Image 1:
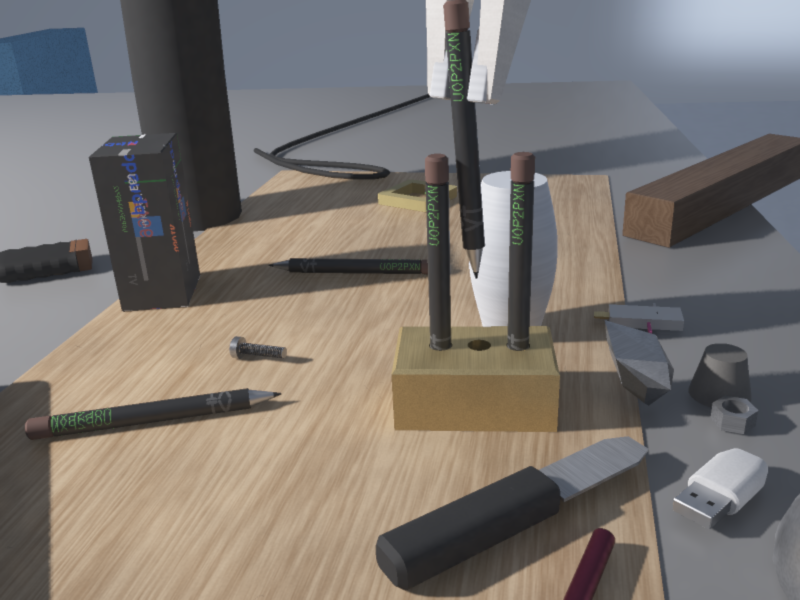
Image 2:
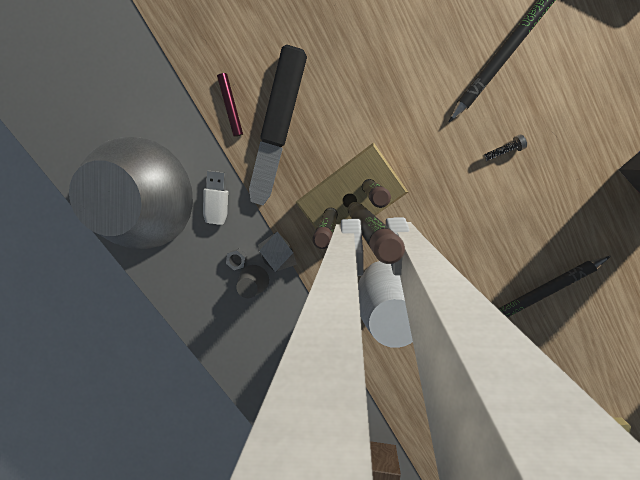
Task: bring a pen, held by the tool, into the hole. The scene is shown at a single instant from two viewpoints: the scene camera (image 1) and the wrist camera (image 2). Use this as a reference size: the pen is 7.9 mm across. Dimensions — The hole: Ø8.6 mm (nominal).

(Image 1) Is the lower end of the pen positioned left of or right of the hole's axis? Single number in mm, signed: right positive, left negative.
-1.0
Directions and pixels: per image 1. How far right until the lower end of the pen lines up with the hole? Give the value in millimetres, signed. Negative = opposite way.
+1.0
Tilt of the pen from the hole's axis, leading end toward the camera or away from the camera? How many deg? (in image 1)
Toward, 3°
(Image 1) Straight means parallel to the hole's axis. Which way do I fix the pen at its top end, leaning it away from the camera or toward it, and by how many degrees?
Toward the camera, 3°
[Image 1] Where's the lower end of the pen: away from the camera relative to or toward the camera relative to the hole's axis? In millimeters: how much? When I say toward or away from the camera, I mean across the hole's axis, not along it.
Away, 1.5 mm
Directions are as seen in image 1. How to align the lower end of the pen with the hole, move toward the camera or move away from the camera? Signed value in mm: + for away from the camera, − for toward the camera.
-1.5
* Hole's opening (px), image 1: (479, 345)
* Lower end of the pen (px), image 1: (476, 278)
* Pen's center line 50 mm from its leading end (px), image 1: (465, 136)
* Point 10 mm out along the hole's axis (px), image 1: (479, 320)
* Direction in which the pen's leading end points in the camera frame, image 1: [0.11, 0.92, 0.37]
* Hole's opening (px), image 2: (349, 200)
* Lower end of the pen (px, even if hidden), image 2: (353, 206)
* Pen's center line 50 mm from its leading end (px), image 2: (366, 222)
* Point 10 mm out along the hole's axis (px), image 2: (349, 202)
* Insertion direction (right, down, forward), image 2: [0.08, -0.22, 0.97]
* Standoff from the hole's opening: 25.8 mm
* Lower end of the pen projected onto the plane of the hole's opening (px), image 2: (352, 201)
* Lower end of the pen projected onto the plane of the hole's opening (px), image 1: (476, 343)
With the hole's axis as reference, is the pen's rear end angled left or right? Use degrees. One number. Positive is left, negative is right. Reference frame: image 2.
-5
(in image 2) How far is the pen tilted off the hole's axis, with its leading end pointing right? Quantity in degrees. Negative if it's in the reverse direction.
-5
